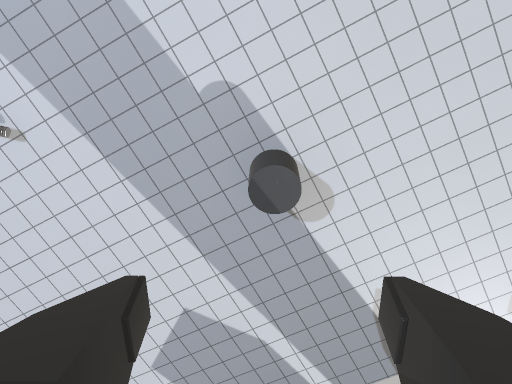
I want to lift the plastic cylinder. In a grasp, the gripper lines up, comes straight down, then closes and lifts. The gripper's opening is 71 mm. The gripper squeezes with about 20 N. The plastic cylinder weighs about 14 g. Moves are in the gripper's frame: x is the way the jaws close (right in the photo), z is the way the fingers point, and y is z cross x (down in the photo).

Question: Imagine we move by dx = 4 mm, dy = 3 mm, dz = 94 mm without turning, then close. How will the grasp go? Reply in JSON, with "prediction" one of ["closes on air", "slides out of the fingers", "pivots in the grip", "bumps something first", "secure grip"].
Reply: {"prediction": "closes on air"}
